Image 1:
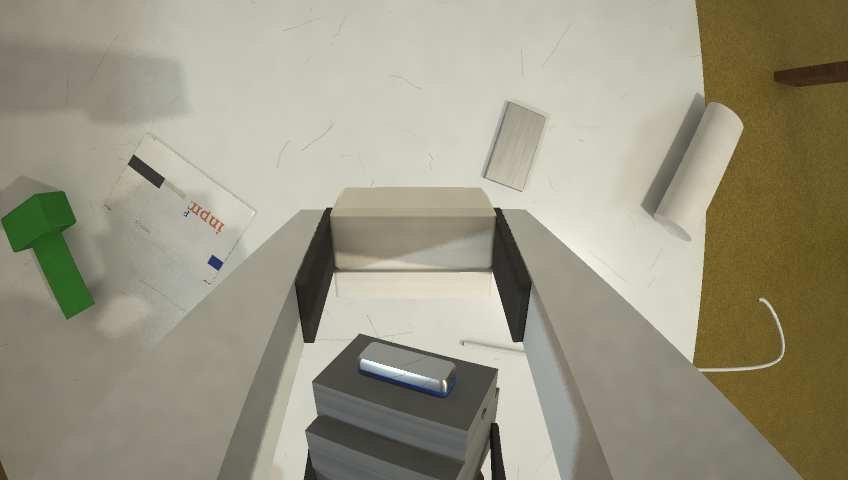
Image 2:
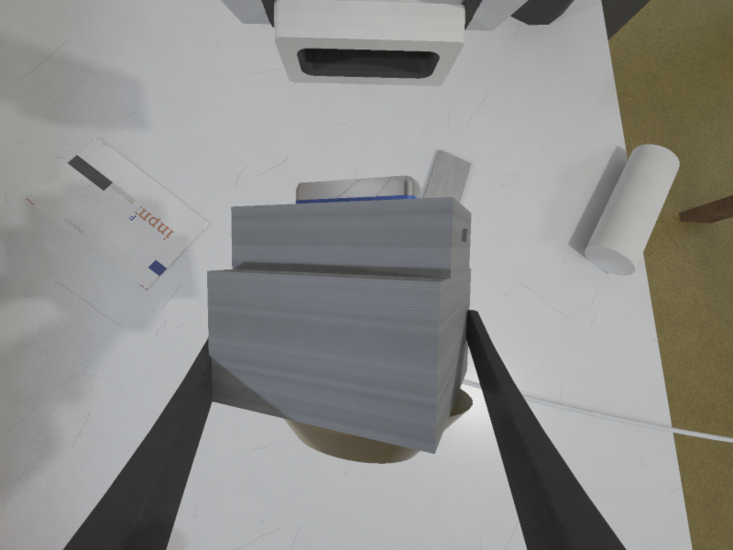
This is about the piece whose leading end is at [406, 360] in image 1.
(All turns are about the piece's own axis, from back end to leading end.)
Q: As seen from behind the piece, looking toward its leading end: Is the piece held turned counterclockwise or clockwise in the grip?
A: Counterclockwise

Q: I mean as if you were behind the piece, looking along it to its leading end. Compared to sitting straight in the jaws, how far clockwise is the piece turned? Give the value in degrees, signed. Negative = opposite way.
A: -24.5
